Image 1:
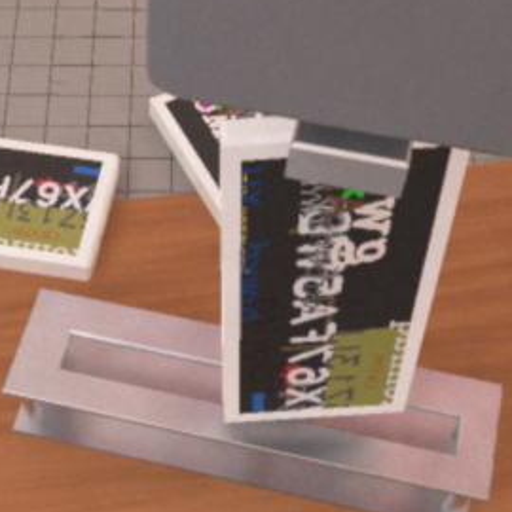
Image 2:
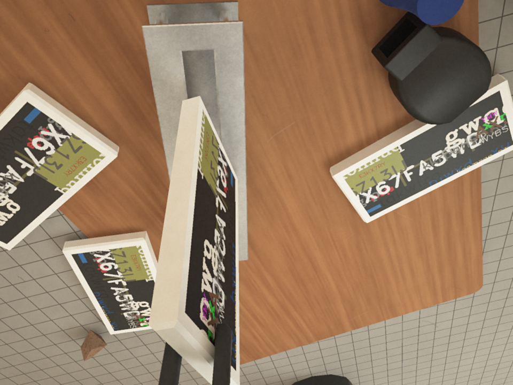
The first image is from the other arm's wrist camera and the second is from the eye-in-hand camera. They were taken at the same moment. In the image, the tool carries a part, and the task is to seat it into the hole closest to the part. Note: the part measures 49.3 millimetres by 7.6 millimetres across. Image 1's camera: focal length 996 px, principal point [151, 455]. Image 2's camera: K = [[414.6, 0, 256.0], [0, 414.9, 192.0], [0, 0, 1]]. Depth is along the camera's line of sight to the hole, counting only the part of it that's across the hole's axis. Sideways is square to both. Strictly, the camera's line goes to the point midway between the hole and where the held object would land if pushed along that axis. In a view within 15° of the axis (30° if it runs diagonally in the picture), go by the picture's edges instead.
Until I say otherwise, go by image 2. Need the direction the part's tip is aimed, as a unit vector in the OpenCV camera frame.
[-0.04, -0.72, 0.69]
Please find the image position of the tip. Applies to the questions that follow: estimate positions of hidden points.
[212, 141]
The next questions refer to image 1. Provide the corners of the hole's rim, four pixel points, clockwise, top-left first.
[272, 375], [461, 415], [456, 453], [263, 411]
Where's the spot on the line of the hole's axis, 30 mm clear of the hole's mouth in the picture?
[383, 356]
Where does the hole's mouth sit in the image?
[362, 413]
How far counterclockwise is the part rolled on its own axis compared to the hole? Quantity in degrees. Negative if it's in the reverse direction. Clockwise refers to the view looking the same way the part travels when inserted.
16.5
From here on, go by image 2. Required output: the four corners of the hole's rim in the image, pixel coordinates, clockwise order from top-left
[181, 51], [213, 50], [221, 162], [195, 164]
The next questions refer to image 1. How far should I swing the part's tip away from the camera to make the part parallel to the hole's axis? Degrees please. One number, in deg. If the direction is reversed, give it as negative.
4.2
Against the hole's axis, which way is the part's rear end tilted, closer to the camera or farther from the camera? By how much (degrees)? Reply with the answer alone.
4.2° farther
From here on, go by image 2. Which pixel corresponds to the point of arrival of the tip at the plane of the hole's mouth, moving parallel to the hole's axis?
[212, 139]
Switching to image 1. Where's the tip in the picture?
[312, 408]
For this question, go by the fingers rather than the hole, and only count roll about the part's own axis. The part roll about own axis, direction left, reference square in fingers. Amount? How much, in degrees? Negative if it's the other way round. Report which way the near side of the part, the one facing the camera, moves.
-16.1
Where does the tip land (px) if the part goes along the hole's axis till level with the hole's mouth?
[311, 411]
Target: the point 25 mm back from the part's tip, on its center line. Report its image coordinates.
[318, 353]
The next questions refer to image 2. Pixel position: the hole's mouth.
[203, 112]
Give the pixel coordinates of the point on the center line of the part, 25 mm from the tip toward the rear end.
[210, 181]
